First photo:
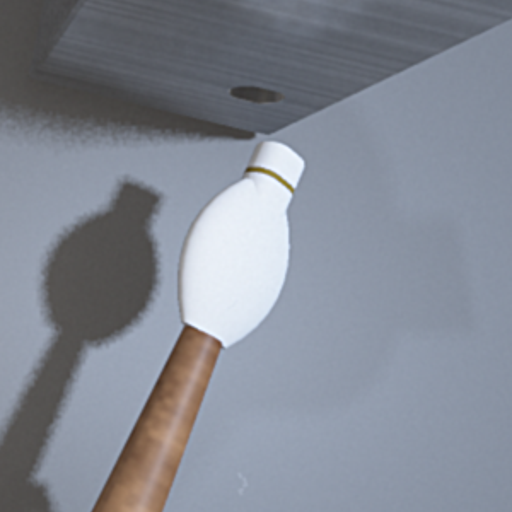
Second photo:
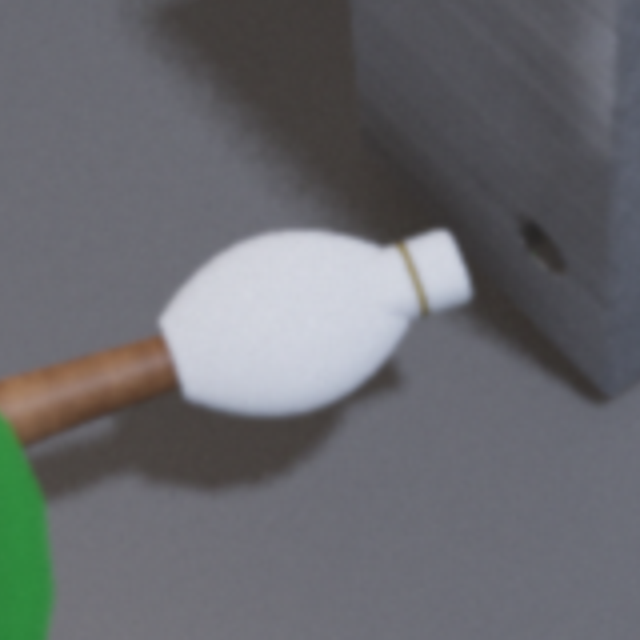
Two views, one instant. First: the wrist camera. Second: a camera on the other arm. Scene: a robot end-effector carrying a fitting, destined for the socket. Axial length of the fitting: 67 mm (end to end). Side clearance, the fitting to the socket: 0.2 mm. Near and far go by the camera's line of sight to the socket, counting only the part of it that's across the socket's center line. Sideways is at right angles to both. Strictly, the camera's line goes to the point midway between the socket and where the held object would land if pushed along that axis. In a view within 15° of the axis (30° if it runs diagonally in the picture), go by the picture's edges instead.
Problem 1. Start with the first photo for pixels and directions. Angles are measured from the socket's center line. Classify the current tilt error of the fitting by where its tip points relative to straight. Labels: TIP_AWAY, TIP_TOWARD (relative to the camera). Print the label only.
TIP_AWAY
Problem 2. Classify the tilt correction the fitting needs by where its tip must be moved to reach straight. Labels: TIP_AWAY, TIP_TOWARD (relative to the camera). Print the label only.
TIP_TOWARD
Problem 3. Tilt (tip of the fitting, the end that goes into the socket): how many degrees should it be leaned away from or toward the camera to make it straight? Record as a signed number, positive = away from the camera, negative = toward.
-7°
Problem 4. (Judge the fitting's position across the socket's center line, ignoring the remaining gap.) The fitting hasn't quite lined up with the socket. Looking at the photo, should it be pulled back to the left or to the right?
It should be pulled back to the left.
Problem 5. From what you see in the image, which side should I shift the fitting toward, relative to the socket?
The left
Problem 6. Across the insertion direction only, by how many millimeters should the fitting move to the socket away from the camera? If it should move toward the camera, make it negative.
+4.4 mm
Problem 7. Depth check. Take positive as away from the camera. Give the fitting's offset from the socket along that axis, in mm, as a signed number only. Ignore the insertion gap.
-4.4
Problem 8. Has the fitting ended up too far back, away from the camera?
No
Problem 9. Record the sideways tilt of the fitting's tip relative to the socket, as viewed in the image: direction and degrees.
Right, 13°
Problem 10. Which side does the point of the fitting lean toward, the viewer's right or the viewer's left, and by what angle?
The viewer's right, 13°
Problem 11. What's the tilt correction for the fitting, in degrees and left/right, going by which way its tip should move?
13° left
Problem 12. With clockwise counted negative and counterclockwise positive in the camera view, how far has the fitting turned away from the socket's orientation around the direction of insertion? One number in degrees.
-22°
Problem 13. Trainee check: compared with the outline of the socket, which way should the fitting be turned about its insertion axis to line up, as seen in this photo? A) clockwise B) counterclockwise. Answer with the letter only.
B
